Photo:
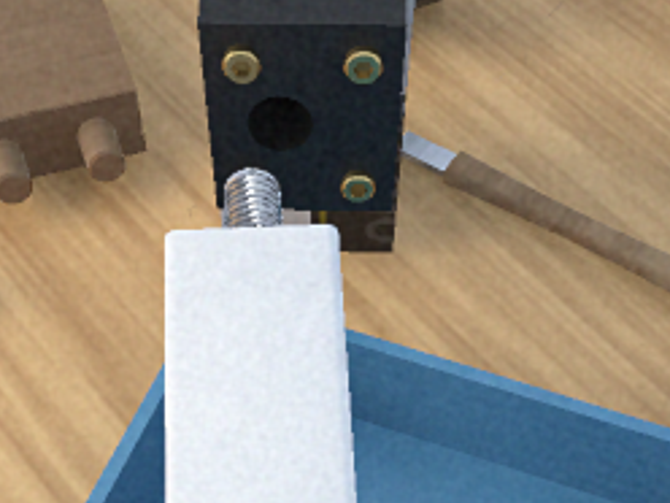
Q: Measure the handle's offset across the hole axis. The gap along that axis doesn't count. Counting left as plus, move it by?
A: -3.6 mm
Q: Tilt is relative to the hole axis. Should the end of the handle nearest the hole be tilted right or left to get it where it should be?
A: right
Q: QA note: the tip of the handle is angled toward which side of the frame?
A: Left
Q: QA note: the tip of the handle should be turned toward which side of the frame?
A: Right
